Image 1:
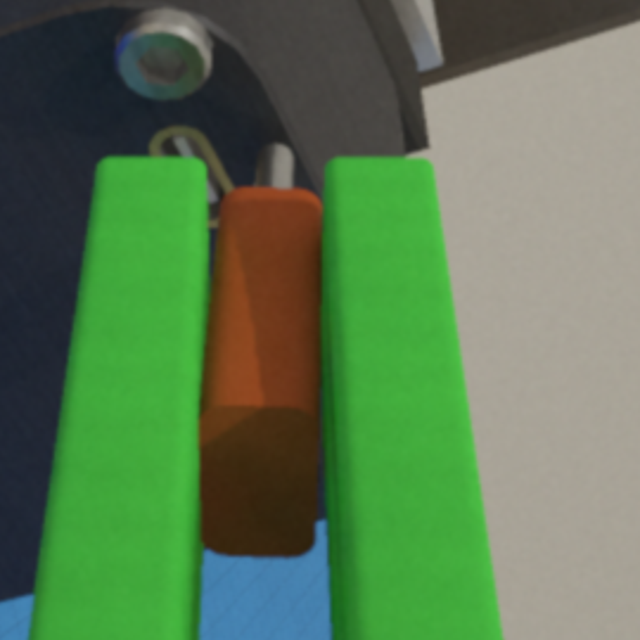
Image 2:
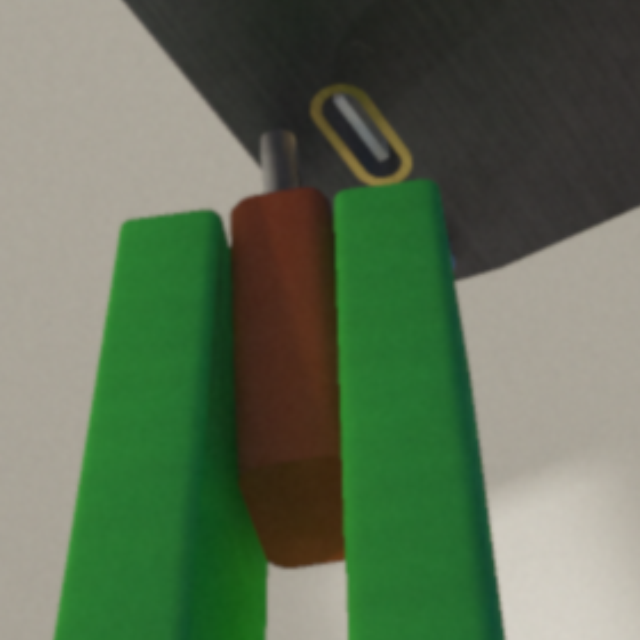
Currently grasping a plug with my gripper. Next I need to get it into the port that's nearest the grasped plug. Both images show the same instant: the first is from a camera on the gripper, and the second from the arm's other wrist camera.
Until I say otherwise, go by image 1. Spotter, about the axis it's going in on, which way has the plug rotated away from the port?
Clockwise
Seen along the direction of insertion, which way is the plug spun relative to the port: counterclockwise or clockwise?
It's spun clockwise.
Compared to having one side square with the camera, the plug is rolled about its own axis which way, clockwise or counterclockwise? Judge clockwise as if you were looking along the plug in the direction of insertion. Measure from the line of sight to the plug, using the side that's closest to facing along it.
counterclockwise
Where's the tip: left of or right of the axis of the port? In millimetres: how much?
right, 5.7 mm
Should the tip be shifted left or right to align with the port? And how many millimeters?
left, 5.7 mm
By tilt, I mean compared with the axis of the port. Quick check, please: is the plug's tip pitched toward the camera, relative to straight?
No
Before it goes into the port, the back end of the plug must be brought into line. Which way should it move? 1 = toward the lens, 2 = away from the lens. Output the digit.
2
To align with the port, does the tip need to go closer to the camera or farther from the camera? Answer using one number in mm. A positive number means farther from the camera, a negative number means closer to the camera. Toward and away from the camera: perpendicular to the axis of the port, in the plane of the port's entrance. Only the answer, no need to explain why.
0.6
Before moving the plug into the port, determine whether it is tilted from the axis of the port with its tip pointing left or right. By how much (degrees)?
right, 2.7 degrees
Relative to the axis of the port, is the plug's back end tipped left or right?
left
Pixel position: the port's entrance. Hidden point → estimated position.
(195, 178)
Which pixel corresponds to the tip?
(274, 190)
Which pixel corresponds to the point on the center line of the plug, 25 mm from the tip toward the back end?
(259, 459)
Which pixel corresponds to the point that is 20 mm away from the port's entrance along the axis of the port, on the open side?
(183, 405)
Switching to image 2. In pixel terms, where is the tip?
(284, 167)
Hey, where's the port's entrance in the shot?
(361, 136)
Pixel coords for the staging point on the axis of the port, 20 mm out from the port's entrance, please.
(373, 346)
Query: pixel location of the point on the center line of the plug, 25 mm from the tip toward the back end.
(307, 486)
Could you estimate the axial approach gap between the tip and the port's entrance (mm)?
1.8 mm
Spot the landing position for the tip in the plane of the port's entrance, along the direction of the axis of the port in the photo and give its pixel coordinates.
(285, 151)
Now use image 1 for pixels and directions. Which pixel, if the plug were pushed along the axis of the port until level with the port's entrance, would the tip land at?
(274, 173)
